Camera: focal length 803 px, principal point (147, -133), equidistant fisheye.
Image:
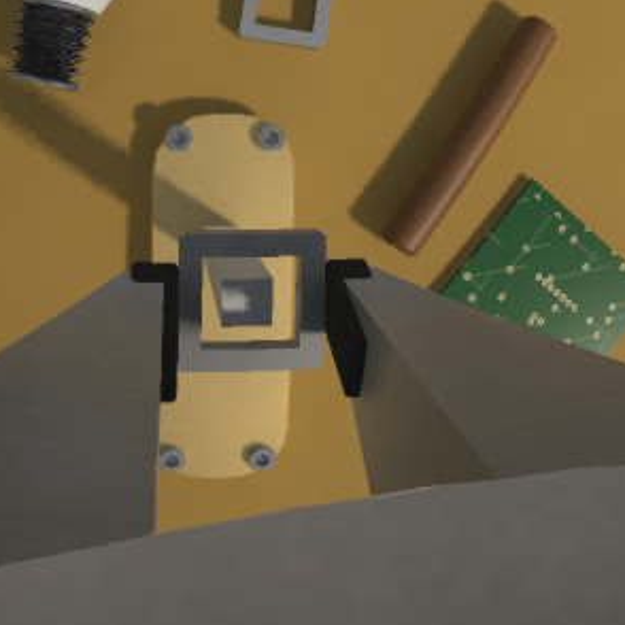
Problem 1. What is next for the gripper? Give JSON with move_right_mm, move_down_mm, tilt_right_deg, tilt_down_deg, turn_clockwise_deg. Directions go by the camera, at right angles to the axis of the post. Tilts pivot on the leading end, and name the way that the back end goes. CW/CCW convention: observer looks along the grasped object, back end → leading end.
{"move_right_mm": 0.0, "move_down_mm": 1.2, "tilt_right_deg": 0, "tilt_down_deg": 0, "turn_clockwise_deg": 0}
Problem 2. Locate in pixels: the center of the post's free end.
(247, 303)
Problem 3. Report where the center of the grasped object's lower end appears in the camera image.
(248, 296)
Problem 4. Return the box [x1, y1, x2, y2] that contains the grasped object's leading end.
[175, 227, 320, 362]
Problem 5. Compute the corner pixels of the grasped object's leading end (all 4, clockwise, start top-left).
(178, 229), (320, 227), (316, 359), (175, 362)
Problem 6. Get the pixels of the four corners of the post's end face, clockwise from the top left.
(222, 279), (273, 278), (272, 325), (221, 326)
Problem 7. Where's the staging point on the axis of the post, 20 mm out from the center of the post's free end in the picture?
(263, 338)
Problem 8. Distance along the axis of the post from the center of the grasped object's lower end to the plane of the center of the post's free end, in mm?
Unclear from nearly end-on: roughly 0 to 10 mm. A side view would help.
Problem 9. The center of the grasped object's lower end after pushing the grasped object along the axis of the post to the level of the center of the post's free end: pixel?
(247, 294)
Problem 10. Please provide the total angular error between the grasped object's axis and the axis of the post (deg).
0°
